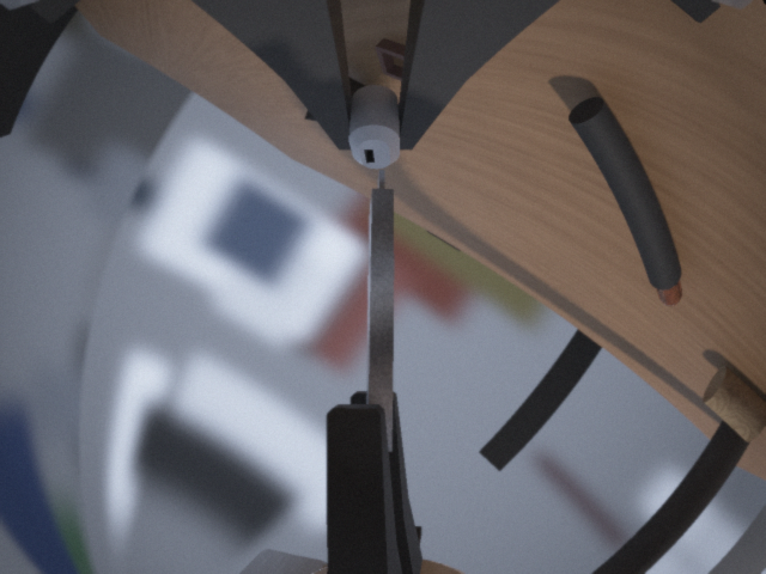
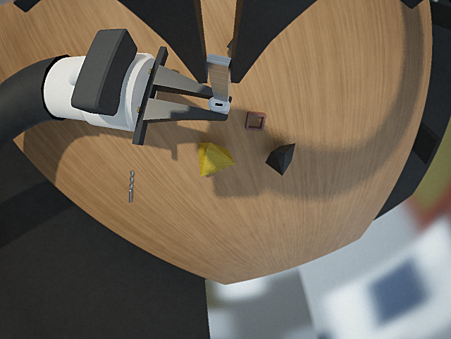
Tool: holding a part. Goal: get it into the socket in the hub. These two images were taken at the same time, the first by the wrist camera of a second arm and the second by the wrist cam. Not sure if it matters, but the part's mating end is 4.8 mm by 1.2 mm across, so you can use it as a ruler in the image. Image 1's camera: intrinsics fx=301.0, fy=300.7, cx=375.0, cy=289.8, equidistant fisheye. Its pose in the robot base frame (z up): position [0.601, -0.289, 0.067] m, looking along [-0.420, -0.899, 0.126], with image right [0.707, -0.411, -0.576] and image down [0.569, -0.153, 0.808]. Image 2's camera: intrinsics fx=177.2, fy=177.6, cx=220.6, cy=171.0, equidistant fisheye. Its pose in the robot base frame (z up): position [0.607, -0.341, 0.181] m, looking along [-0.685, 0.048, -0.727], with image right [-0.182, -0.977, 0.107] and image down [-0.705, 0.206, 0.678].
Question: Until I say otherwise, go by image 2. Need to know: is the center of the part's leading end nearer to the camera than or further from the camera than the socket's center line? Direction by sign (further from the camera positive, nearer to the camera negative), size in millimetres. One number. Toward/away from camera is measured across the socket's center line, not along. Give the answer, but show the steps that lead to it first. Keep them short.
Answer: Image 2: tip at (221, 100), socket at (218, 104)
Image 1: tip at (381, 174), socket at (369, 156)
Let g be the gap along the axis, d the offset away from image 2's camera, and s the offset to the right in image 2
s ≈ 2.7 mm
In image 2 it looks 3.0 mm out along the axis: 0.28 g + 0.96 d - 0.03 s = 3.0
In image 1 it looks 4.4 mm out along the axis: 0.82 g - 0.2 d + 0.54 s = 4.4
Solving: g = 4.1 mm, d = 2.0 mm
Answer: +2.0
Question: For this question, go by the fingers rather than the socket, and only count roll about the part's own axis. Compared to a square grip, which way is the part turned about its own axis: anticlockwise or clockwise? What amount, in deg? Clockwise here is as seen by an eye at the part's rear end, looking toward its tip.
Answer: 17° clockwise
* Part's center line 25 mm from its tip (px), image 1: (380, 276)
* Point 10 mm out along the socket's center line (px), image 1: (368, 192)
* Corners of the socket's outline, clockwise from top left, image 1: (364, 150), (372, 149), (374, 162), (367, 162)
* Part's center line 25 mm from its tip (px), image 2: (220, 88)
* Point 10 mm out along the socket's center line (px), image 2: (218, 100)
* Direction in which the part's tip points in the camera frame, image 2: [0.03, -0.09, 1.00]
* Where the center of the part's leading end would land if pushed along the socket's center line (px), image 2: (222, 101)
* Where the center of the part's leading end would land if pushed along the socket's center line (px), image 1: (381, 160)
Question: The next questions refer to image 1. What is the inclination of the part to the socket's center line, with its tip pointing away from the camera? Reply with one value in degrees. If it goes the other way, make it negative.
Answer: 0
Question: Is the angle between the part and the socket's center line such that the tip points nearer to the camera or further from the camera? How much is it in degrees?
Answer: 0°
